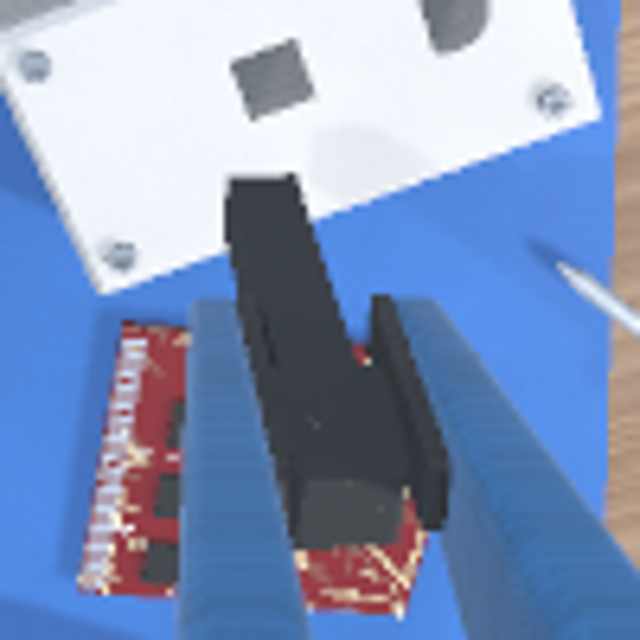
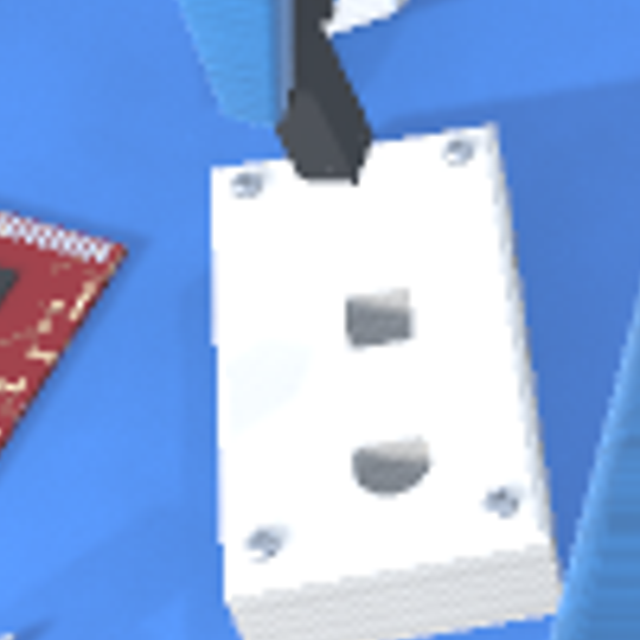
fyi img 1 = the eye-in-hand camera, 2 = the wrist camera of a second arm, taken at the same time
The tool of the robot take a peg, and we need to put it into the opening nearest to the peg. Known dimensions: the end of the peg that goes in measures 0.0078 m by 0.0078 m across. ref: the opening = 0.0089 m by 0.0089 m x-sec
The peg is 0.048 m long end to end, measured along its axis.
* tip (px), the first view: [258, 203]
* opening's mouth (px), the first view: [272, 80]
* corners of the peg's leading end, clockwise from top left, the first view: [226, 176], [295, 173], [290, 229], [222, 233]
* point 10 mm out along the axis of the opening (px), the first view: [283, 115]
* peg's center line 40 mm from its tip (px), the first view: [330, 449]
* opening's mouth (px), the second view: [379, 318]
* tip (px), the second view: [337, 157]
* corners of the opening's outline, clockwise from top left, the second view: [344, 297], [409, 287], [414, 339], [348, 350]
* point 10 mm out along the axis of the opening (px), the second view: [366, 274]
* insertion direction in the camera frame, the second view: [0.06, 0.65, 0.76]
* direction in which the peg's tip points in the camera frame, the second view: [0.18, 0.62, 0.76]
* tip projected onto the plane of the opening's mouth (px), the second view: [373, 285]
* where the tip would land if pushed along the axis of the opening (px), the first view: [231, 98]
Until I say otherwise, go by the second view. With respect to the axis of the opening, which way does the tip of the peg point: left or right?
right
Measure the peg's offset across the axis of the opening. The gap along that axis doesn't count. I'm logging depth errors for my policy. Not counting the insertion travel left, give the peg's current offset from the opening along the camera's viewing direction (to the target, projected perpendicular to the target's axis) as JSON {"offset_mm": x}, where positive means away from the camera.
{"offset_mm": 5.7}
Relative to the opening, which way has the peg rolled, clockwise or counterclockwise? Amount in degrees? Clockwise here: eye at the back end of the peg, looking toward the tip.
clockwise, 21.8 degrees
